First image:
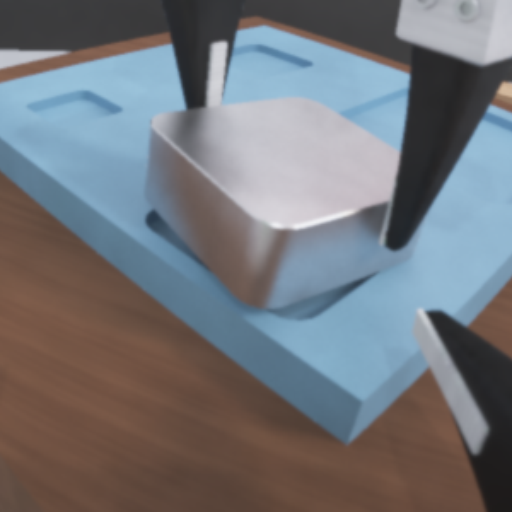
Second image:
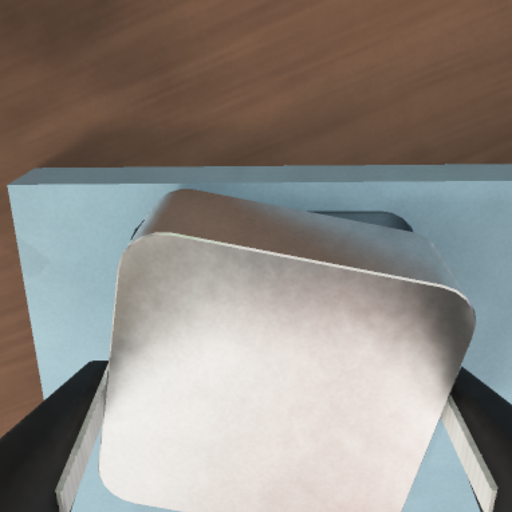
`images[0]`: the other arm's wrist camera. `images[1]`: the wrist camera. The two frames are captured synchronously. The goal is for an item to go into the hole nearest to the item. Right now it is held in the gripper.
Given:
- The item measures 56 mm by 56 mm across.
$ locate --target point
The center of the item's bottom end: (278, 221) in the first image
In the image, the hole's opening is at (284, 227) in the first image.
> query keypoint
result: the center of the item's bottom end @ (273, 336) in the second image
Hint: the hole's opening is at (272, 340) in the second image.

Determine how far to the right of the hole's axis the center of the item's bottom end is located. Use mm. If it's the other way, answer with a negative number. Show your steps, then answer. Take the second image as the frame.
Leading end at (273, 336), hole at (272, 340)
Gap along the axis ≈ 3.0 mm
Pushed straight in, it lands at (273, 328)
Its miss has a component of 1.0 px right
Scale that way ≈ 4.76 px/mm
Offset = 1.0 / 4.76 = 0.2 mm
Final answer: 0.2
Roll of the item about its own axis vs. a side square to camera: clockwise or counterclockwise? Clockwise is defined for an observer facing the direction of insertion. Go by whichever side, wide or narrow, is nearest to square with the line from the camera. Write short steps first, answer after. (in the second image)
Across its leading end, its midline runs from (138, 310) to (407, 361)
Square to the camera, that would run from (137, 330) to (412, 342)
So it's rolled about 10° clockwise
Final answer: clockwise
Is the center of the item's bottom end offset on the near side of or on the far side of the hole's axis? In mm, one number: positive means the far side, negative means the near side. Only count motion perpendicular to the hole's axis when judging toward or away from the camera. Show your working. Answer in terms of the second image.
The second image: leading end at (273, 336), hole at (272, 340)
The first image: leading end at (278, 221), hole at (284, 227)
Let g be the gap along the axis, d the offset away from the second image's camera, and s the offset to the right in the second image
s ≈ 0.2 mm
In the second image it looks -0.7 mm out along the axis: 0.52 g + 0.86 d = -0.7
In the first image it looks 1.4 mm out along the axis: 0.84 g + 0.45 d + 0.29 s = 1.4
Solving: g = 3.0 mm, d = -2.6 mm
Final answer: -2.6
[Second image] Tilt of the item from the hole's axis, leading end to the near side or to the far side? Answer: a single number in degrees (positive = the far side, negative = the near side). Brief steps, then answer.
If it were straight, the item would be seen about 31° from end-on
It's seen about 33° from end-on
Its tail end leans 33 - 31 = 2° to the far side, so its leading end points to the near side
Final answer: -2
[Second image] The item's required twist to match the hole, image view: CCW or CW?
CCW
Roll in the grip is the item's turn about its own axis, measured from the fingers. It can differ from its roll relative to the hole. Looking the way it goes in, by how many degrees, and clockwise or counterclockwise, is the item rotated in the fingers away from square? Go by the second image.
It's rotated 11° clockwise away from square.
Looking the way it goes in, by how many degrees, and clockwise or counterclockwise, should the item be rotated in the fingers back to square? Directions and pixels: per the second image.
It should be rotated 11° counterclockwise back to square.
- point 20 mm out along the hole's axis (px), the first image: (293, 160)
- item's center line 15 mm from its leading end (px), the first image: (289, 170)
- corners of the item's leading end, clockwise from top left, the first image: (133, 187), (294, 157), (424, 254), (253, 318)
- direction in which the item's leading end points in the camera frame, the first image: [-0.10, 0.87, 0.49]
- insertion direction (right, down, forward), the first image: [-0.04, 0.87, 0.48]
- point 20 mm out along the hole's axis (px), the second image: (276, 399)
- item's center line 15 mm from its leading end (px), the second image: (272, 383)
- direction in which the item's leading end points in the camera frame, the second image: [0.05, -0.39, 0.92]
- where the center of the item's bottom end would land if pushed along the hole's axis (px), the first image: (277, 231)
